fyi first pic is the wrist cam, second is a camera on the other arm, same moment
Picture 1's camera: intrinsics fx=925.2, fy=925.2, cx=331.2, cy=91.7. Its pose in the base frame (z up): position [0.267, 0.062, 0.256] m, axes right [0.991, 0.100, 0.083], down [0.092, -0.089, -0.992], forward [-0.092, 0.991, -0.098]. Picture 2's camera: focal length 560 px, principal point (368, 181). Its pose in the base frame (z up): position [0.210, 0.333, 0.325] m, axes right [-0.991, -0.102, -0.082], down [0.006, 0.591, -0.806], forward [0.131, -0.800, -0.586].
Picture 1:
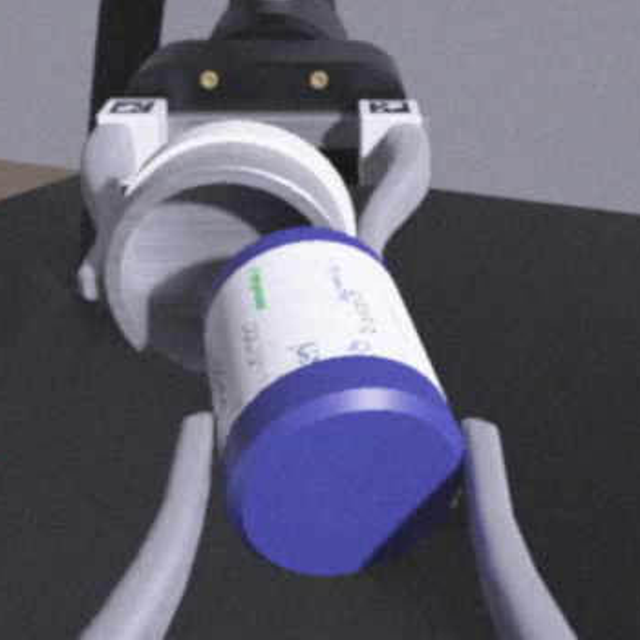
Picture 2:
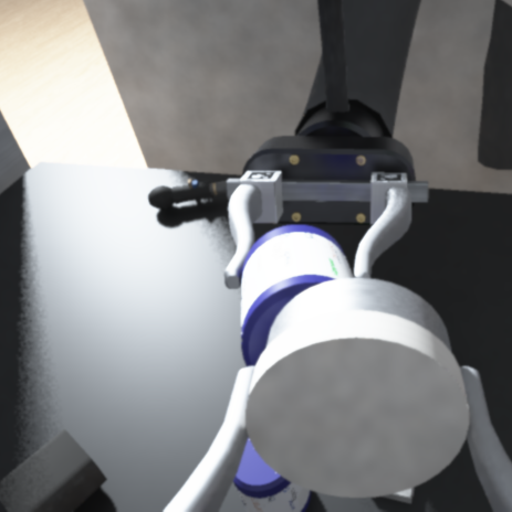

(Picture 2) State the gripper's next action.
Tilt the grasped can's tail end 10.9 deg right and 9.3 deg to the near side, pivoting on its leading end. Shift the grasped can 1.4 cm right and 0.3 cm to the near side. Then push it straight in.
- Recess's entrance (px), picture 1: (227, 282)
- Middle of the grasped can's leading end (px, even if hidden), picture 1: (297, 302)
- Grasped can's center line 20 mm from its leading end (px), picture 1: (317, 371)
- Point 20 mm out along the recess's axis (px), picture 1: (215, 335)
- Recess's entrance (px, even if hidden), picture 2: (358, 351)
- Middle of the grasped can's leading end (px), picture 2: (308, 344)
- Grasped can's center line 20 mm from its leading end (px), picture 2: (302, 309)
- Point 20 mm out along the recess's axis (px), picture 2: (359, 305)
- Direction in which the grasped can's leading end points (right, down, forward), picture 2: [0.20, 0.29, -0.94]
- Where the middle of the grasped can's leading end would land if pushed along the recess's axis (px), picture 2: (306, 357)
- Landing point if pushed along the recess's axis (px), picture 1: (298, 290)
